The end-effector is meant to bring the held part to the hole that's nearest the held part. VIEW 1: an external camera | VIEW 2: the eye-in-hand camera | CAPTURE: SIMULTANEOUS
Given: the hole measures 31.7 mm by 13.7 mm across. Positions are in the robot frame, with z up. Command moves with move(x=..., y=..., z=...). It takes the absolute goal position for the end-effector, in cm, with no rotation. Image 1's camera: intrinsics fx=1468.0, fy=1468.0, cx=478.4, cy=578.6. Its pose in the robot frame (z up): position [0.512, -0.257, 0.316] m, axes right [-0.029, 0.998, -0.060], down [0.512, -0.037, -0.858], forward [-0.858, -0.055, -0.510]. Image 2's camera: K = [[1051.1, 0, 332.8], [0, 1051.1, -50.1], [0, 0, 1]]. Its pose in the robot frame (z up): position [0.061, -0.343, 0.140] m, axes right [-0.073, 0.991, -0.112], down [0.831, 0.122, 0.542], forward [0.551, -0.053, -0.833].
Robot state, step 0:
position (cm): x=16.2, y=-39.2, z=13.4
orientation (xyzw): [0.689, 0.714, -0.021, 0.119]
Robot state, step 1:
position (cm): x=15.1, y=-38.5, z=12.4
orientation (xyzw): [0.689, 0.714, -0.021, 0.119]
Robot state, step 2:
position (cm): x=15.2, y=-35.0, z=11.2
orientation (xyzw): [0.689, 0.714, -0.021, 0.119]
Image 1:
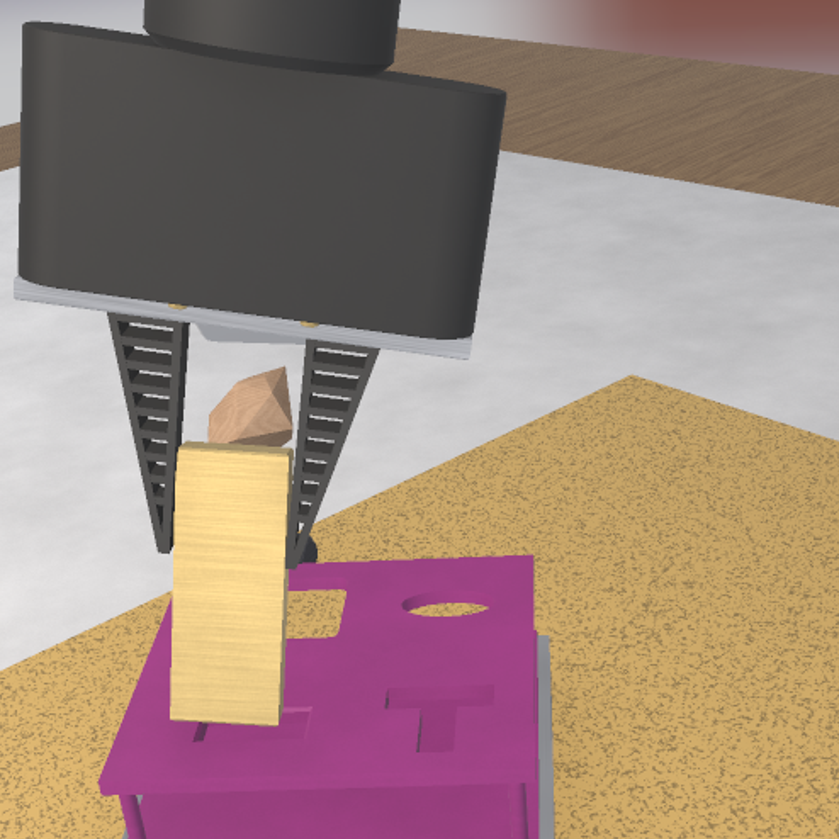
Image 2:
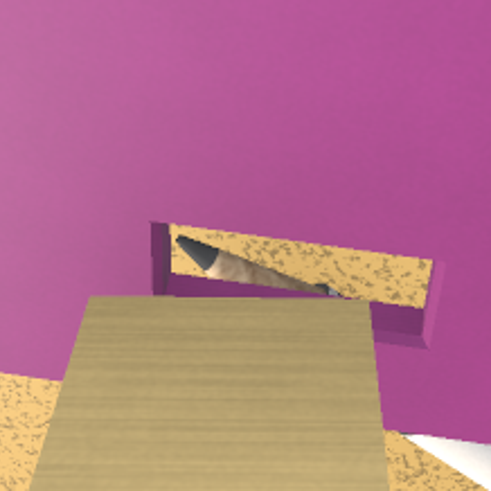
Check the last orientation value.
[0.689, 0.714, -0.021, 0.119]

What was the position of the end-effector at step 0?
x=16.2, y=-39.2, z=13.4

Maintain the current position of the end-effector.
move(x=15.2, y=-35.0, z=11.2)

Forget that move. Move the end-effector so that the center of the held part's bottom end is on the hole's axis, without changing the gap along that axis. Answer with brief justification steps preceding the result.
Now at x=15.2, y=-35.0, z=11.2
Move by x=-0.4, y=0.6, z=0.0
x: 15.2 - 0.4 = 14.8
y: -35.0 + 0.6 = -34.4
z: 11.2 + 0.0 = 11.2
Answer: move(x=14.8, y=-34.4, z=11.2)
